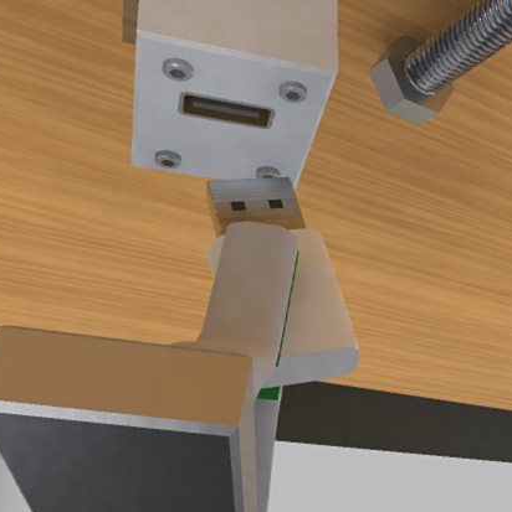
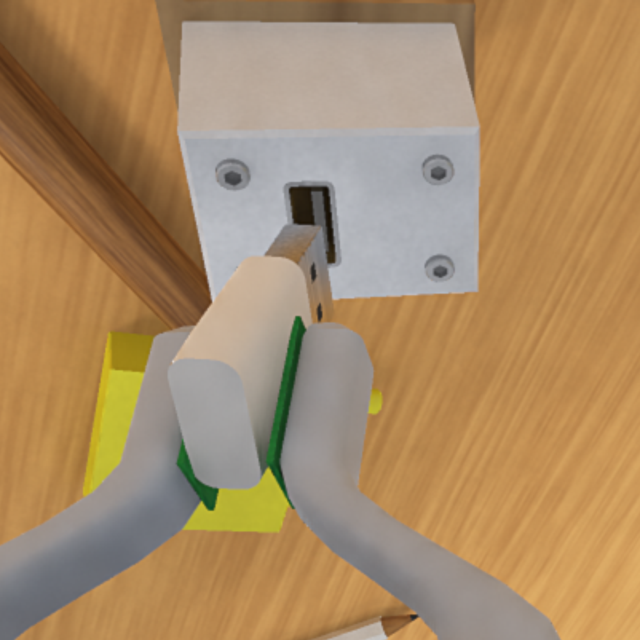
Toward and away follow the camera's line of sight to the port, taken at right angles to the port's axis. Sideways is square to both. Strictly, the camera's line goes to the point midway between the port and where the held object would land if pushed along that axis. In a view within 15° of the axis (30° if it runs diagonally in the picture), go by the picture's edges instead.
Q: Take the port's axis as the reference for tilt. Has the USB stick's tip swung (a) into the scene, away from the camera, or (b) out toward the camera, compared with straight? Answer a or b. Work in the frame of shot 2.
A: a

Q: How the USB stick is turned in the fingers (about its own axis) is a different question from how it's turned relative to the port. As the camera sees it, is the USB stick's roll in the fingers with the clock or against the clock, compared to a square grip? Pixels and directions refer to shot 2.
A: with the clock

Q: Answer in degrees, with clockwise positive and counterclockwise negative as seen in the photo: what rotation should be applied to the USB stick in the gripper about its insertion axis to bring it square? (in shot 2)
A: -4°

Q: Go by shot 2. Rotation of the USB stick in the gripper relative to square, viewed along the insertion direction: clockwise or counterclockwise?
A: Clockwise

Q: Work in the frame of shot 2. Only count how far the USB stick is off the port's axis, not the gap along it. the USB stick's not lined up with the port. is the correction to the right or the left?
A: to the right

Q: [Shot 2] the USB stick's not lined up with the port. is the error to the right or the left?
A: to the left

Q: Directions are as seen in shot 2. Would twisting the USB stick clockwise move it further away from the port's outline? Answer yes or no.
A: No

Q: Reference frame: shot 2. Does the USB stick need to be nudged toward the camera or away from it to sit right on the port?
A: Away from it

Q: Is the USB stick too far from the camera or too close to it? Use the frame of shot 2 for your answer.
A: Too close to the camera, by 3 mm.

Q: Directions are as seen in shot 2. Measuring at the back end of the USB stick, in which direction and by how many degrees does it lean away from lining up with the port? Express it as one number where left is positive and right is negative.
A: +17°

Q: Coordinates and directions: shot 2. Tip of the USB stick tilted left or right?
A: Right

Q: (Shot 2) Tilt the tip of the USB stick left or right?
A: Left
